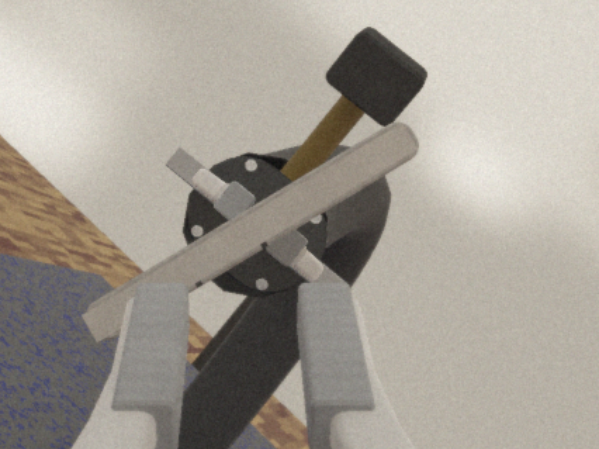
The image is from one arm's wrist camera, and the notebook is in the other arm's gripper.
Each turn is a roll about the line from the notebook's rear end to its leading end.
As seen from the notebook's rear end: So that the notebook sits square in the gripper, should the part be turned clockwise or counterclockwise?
clockwise

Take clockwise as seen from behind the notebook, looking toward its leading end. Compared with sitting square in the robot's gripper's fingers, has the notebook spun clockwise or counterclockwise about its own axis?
counterclockwise

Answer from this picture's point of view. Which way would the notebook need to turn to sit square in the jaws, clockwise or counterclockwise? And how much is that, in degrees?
counterclockwise, 20°

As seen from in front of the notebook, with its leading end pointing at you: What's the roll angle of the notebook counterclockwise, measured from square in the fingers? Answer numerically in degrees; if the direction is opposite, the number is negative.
-20
